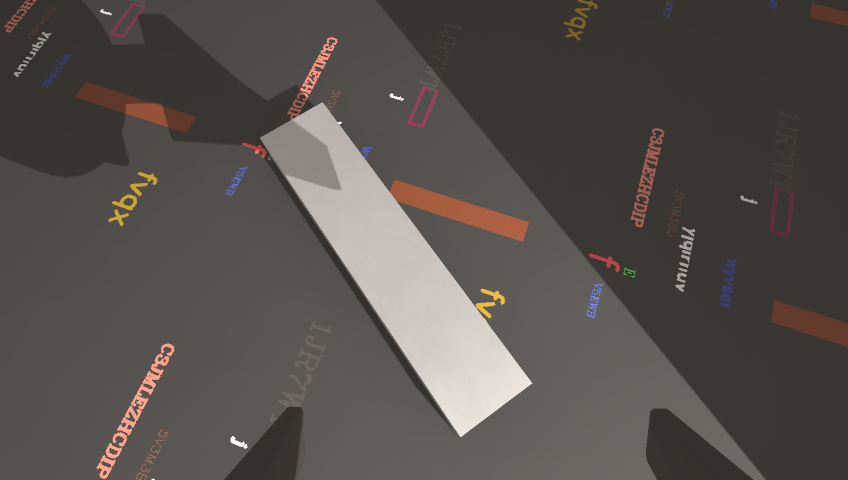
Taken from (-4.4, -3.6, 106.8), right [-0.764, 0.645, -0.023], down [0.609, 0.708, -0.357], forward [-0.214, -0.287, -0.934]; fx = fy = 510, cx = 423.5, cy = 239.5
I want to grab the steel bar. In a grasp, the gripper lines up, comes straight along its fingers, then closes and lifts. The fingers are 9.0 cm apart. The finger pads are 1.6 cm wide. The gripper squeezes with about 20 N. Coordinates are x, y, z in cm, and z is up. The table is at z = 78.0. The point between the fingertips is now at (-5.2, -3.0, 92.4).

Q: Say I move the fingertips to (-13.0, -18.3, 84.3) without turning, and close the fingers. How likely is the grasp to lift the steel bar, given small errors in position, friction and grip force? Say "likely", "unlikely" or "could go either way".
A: unlikely

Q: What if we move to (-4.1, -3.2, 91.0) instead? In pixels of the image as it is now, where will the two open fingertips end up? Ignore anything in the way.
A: (282, 450) and (598, 452)

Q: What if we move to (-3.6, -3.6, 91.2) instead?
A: (258, 453) and (579, 455)
